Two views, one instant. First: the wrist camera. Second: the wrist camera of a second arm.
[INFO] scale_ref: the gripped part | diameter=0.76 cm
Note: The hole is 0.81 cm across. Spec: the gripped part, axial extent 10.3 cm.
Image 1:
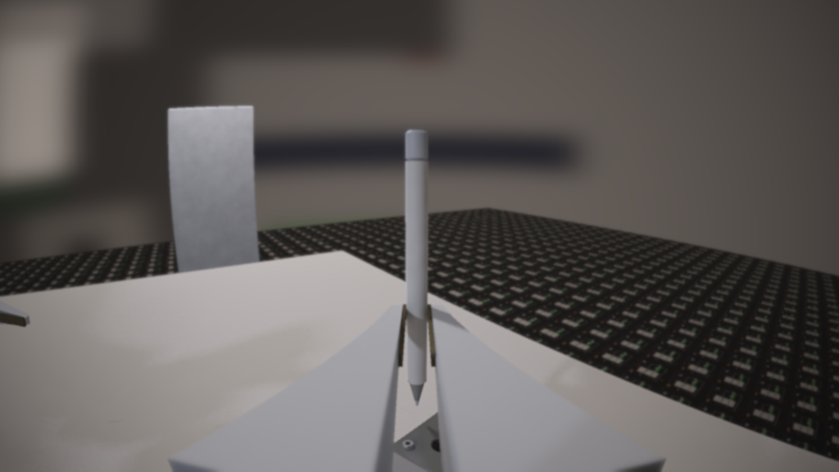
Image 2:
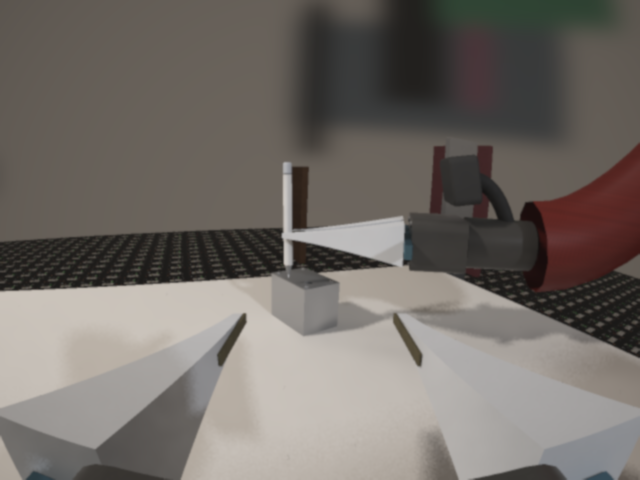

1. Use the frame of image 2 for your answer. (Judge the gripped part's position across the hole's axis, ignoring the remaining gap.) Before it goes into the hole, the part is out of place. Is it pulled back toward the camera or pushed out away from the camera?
Pulled back

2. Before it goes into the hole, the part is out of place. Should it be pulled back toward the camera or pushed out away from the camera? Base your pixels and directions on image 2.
Pushed out

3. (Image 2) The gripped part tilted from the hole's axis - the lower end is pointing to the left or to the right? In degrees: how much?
2° right

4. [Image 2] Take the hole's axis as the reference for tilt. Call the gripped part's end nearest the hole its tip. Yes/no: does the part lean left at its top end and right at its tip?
yes

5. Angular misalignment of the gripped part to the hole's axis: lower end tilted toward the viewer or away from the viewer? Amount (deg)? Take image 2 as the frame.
0°

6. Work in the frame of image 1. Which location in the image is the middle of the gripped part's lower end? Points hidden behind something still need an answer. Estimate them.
(416, 405)

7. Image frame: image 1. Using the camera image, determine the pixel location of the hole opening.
(442, 444)

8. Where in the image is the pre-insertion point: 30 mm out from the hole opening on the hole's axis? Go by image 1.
(445, 377)

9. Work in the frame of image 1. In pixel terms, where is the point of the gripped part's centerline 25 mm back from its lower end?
(416, 350)

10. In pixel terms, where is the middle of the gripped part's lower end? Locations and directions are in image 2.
(288, 277)

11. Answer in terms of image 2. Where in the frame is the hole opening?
(308, 282)

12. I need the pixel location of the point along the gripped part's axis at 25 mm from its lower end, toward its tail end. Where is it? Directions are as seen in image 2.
(288, 250)

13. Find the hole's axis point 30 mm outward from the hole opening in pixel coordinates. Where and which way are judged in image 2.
(309, 251)

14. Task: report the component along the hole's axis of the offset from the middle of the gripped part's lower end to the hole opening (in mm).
6.0

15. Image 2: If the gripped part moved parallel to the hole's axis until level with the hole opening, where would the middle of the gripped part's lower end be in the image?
(288, 283)

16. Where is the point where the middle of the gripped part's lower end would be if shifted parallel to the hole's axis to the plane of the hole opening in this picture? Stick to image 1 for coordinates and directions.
(416, 417)

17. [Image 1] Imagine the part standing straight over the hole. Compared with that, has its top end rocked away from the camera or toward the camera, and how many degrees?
Away from the camera, 2 degrees.

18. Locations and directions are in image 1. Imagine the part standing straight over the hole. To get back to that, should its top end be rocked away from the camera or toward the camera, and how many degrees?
Toward the camera, 2 degrees.
